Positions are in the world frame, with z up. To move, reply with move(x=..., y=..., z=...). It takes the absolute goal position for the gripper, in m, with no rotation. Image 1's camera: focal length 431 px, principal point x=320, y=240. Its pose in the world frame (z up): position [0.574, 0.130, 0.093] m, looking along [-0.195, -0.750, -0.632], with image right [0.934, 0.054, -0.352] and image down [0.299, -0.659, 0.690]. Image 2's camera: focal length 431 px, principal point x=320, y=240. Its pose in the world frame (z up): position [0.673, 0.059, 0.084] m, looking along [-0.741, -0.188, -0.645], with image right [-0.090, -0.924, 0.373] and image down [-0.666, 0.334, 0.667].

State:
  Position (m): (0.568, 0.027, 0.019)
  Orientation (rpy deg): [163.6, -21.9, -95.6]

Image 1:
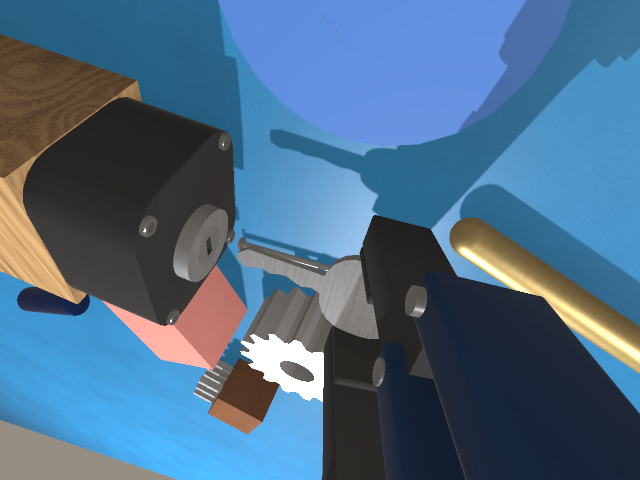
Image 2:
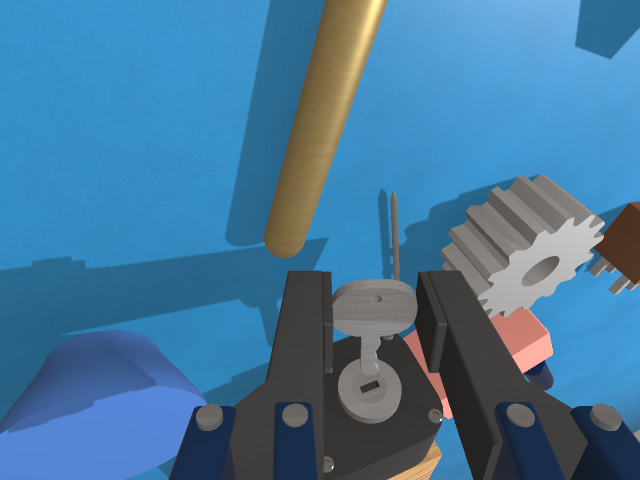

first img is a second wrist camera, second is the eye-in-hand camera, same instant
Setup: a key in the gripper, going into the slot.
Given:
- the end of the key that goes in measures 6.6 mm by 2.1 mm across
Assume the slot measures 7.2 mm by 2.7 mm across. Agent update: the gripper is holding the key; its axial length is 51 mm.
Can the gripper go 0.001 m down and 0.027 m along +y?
move(x=0.568, y=0.054, z=0.018)
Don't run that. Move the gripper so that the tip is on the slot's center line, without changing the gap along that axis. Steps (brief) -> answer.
Now at (0.568, 0.027, 0.019)
Move by (0.000, 0.000, 0.001)
x: 0.568 + 0.000 = 0.568
y: 0.027 + 0.000 = 0.027
z: 0.019 + 0.001 = 0.020
So: move(x=0.568, y=0.027, z=0.020)
